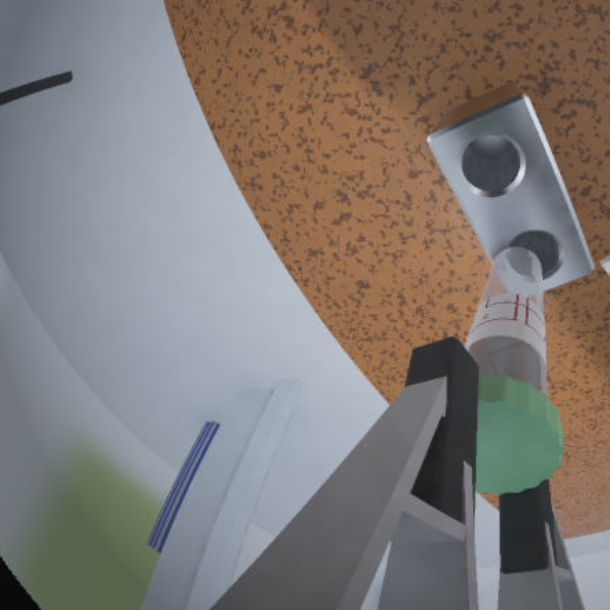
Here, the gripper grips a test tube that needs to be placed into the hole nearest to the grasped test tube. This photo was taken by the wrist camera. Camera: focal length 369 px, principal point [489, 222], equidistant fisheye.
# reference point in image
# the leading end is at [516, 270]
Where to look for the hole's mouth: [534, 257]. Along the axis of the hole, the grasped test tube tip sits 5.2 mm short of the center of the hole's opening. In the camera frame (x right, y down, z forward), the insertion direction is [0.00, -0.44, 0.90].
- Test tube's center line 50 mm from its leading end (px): [509, 320]
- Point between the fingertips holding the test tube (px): [489, 411]
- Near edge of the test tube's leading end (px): [513, 248]
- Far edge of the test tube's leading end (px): [519, 290]
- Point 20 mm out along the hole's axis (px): [539, 282]
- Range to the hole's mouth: 17.0 cm
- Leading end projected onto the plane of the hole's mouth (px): [516, 263]
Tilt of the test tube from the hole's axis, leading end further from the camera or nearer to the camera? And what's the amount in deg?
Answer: Further, 15 degrees
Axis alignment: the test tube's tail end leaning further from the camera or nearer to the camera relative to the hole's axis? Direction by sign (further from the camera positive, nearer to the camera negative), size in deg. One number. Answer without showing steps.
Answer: -15
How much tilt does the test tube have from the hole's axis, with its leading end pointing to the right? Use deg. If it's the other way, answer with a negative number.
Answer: 4
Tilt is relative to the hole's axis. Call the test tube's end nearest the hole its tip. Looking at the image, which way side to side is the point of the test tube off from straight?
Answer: Right
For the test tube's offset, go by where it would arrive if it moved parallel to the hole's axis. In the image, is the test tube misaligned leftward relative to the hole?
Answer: Yes
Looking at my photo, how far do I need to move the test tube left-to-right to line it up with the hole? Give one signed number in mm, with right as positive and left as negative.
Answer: +8.6 mm
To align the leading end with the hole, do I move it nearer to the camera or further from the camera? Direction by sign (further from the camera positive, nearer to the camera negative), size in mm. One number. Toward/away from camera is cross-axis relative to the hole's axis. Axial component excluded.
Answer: -2.2
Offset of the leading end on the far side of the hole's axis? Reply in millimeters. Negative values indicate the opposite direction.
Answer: 2.2
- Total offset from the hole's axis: 8.9 mm
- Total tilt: 16 degrees
